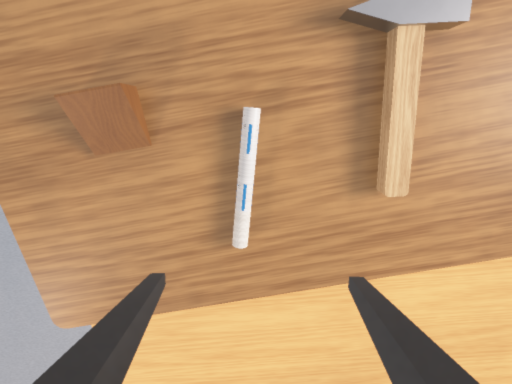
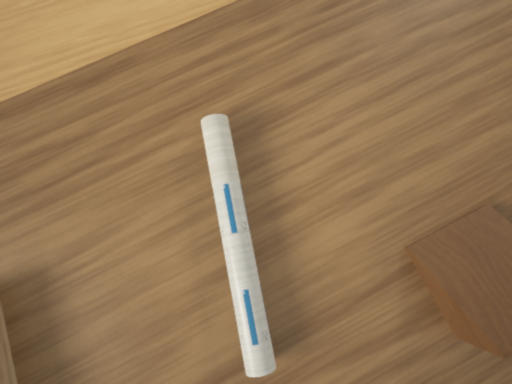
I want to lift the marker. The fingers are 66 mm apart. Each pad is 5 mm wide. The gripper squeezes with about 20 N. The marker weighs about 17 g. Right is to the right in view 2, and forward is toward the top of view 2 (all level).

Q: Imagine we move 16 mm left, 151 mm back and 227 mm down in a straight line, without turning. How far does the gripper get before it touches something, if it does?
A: About 234 mm
